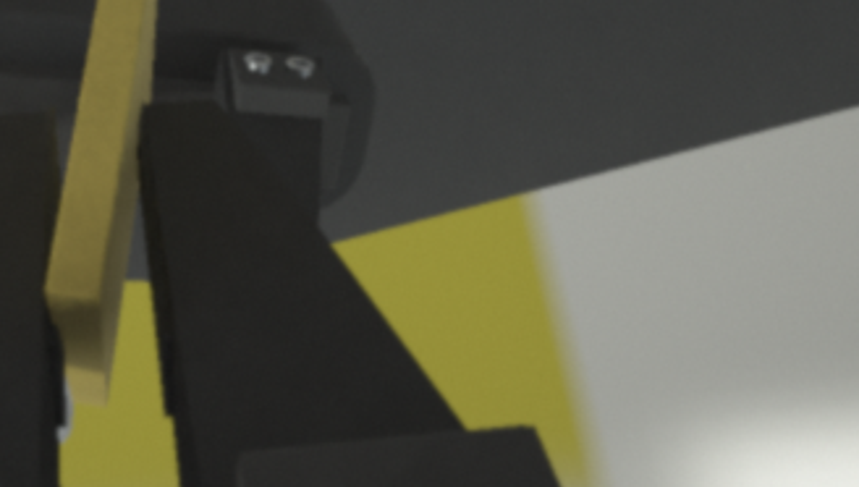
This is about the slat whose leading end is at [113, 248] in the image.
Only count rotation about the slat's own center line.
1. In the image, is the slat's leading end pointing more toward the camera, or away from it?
Away
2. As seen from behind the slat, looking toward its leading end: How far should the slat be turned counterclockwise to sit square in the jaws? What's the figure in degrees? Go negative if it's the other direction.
+13
